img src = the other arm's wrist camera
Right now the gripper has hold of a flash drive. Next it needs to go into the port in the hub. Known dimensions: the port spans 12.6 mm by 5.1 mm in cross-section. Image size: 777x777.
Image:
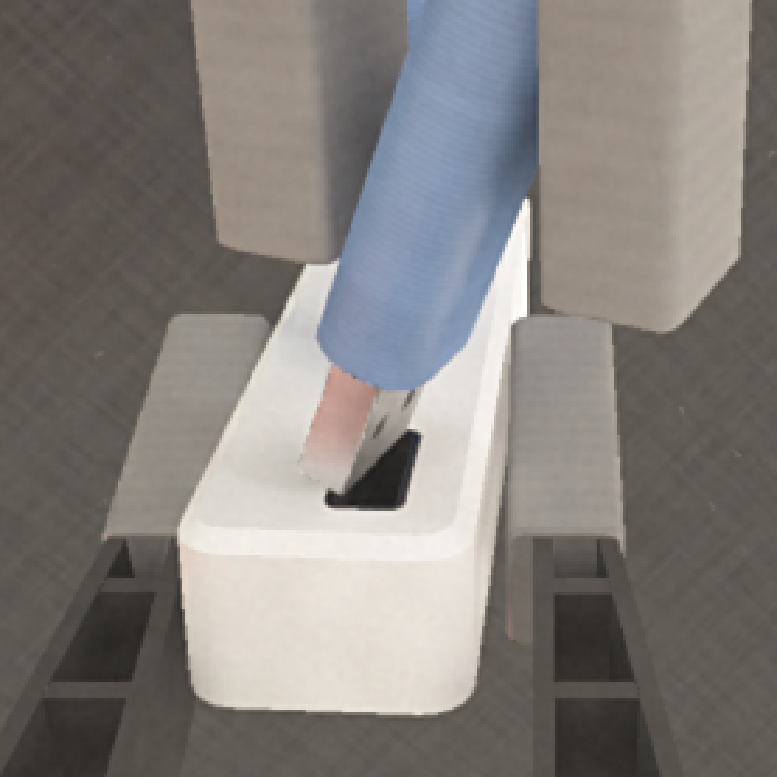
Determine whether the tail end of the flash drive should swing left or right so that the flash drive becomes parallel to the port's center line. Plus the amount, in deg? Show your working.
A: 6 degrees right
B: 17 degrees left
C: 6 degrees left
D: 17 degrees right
Tip at [353, 449]
30 mm back along its center line: [461, 150]
If it were straight, that would be at [340, 102]
The difference has a component of 117.8 px right
At about 13.35 px/mm, that's 117.8 / 13.35 = 8.8 mm
Its tail end leans asin(8.8 / 30) = 17° that way, so its tip points left
So: B
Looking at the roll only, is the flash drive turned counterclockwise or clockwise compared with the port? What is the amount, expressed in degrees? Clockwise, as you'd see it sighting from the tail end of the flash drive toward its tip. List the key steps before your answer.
Across its tip, its midline runs from [330, 436] to [375, 462]
Matched to the port, that would run from [327, 441] to [378, 457]
So it's rolled about 19° clockwise
So: 19 degrees clockwise
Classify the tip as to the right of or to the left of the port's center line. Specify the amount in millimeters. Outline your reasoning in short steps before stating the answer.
Tip at [353, 449], port at [374, 467]
Gap along the axis ≈ 1.2 mm
Pushed straight in, it lands at [353, 462]
Its miss has a component of 20.8 px left
Scale that way ≈ 11.97 px/mm
Offset = 20.8 / 11.97 = 1.7 mm
So: 1.7 mm left
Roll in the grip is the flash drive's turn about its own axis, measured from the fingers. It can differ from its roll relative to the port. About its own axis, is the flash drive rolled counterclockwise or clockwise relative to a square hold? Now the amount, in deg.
3 degrees counterclockwise
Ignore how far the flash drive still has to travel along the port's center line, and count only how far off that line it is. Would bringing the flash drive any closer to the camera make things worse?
No
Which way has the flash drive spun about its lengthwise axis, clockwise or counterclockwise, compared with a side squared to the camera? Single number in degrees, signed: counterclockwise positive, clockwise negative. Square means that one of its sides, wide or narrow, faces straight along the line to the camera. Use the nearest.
-17
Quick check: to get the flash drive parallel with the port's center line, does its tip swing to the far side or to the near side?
near side
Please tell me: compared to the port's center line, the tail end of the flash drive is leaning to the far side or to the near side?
near side
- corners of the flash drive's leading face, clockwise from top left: [294, 470], [364, 404], [408, 429], [341, 498]
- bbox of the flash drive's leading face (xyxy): [294, 404, 408, 498]
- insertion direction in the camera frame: [-0.02, 0.91, 0.41]
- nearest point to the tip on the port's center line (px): [374, 454]
